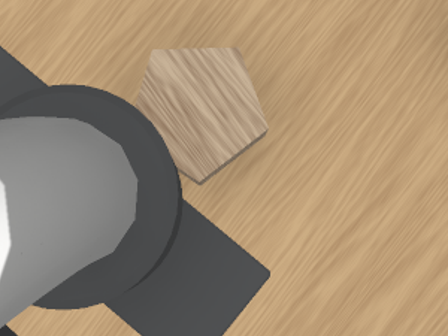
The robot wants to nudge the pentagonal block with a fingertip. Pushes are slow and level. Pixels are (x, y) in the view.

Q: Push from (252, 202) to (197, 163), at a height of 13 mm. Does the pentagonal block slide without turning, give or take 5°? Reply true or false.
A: false
